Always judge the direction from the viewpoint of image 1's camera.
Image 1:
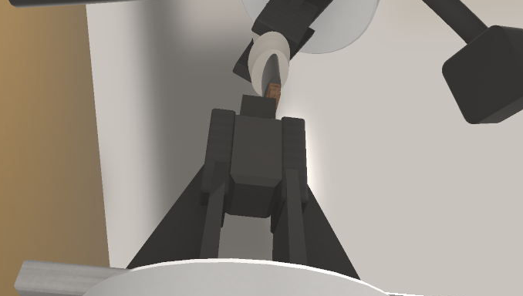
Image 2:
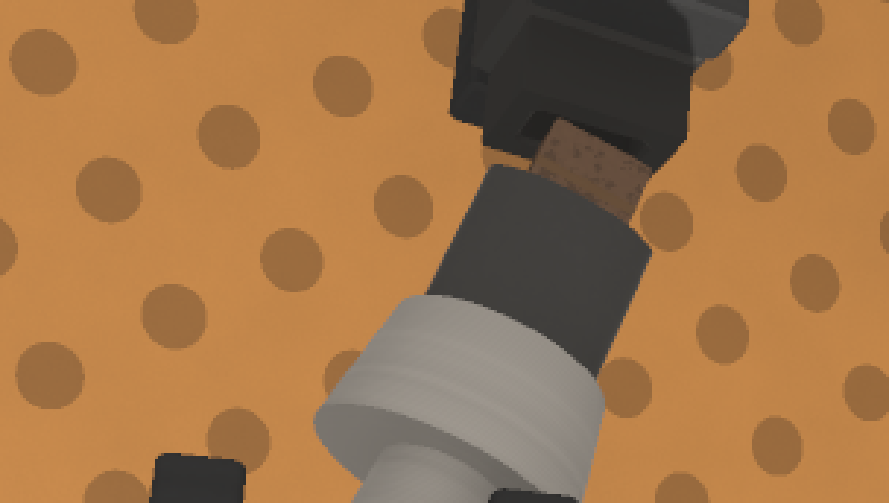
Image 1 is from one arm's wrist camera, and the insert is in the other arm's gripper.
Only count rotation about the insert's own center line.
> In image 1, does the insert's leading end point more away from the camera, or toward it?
toward
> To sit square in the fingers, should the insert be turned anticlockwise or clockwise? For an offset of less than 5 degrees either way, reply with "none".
clockwise
